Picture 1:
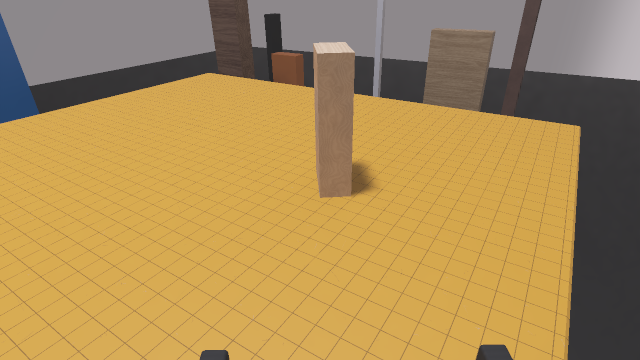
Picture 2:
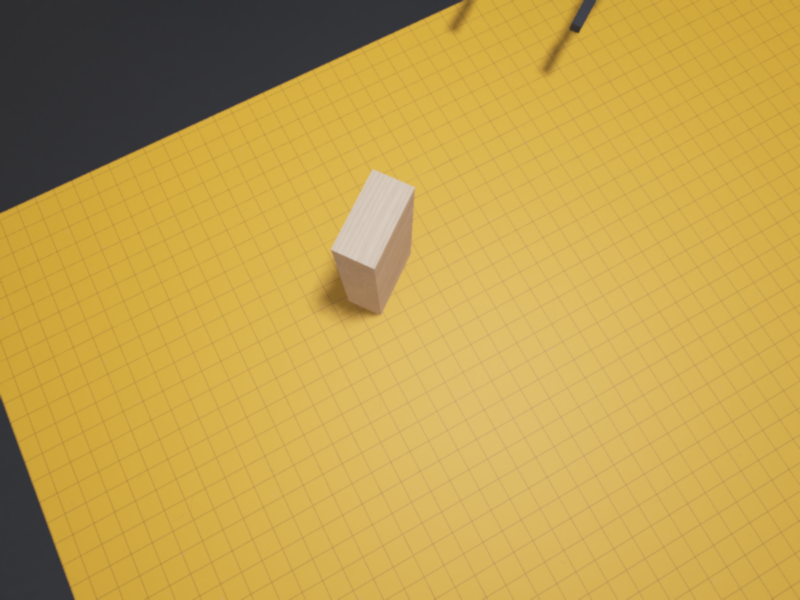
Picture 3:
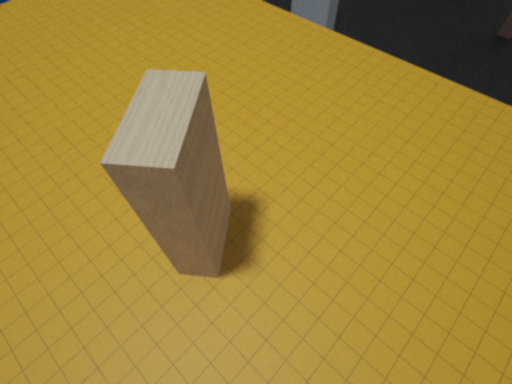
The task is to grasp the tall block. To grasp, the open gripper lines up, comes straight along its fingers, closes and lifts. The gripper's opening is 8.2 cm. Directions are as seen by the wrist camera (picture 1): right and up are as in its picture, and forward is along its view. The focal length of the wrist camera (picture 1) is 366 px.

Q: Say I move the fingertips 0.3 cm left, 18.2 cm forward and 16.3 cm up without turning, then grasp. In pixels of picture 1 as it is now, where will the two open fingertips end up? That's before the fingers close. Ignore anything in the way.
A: (279, 53) and (378, 51)

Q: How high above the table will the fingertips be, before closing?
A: 12.2 cm

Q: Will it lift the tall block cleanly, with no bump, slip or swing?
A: Yes.
